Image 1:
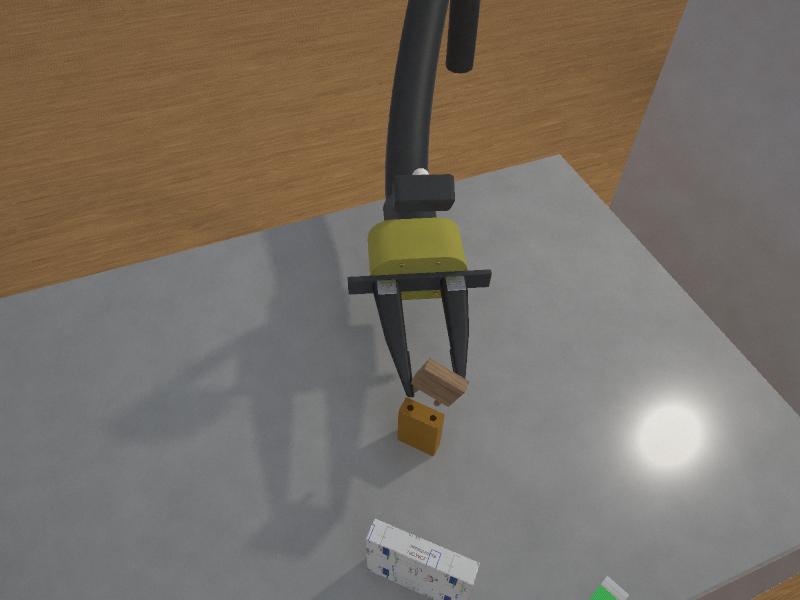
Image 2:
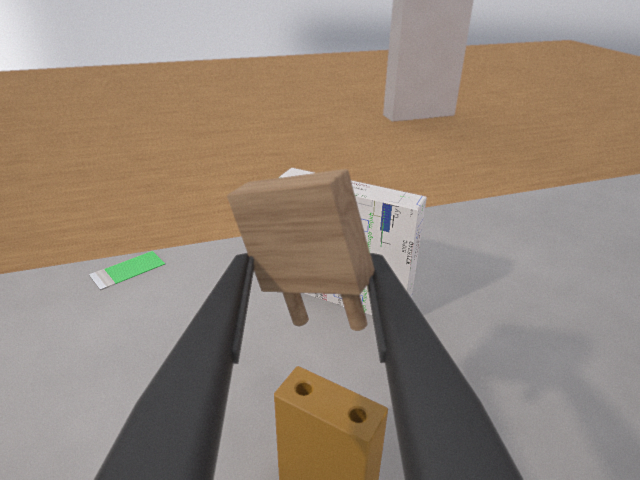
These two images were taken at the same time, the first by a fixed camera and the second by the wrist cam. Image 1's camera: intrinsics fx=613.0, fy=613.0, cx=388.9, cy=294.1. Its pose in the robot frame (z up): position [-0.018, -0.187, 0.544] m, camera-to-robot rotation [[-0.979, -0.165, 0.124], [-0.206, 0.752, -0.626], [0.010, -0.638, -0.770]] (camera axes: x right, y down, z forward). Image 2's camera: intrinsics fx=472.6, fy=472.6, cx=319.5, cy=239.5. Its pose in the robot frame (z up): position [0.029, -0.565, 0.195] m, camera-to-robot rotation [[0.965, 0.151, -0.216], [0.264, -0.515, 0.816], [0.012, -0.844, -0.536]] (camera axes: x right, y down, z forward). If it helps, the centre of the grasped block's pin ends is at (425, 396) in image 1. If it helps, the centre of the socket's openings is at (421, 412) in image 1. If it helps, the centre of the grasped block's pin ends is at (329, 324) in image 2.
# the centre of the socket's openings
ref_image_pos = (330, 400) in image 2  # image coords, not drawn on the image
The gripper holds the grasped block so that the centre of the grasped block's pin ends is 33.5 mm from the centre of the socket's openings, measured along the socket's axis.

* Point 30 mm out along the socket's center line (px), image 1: (423, 395)
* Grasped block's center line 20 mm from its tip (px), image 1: (433, 388)
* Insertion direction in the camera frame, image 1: [-0.01, 0.64, 0.77]
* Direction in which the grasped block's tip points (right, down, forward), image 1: [-0.30, 0.48, 0.83]
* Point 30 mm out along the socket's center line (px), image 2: (332, 339)
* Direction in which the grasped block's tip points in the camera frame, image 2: [0.27, 0.89, 0.36]
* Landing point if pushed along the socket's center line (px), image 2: (327, 393)
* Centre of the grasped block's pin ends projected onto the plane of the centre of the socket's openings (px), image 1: (423, 415)

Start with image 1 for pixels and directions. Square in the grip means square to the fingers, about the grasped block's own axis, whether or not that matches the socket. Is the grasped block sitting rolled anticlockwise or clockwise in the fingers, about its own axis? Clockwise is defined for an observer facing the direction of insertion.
Clockwise

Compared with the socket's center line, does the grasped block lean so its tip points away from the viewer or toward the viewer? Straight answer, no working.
Away

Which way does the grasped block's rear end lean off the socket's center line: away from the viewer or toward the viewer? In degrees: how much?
Toward, 7°

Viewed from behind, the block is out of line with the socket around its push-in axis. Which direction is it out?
Counterclockwise

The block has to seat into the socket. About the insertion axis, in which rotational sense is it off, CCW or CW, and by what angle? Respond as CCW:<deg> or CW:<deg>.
CCW:3

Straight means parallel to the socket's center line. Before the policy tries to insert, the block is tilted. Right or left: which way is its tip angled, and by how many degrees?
Left, 18 degrees

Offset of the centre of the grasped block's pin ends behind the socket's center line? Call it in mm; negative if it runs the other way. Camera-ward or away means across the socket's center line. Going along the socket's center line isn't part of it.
-3

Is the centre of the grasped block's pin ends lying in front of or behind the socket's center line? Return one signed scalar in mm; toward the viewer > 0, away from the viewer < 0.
3

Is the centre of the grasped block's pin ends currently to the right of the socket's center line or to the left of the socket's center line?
Right

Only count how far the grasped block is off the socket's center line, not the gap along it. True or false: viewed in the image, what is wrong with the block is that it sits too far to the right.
True

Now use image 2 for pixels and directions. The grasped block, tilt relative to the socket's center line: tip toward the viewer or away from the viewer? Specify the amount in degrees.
Toward, 10°

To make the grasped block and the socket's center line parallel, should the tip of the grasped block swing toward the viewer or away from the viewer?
Away

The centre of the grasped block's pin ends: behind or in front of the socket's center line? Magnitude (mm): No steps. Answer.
Behind, 3 mm
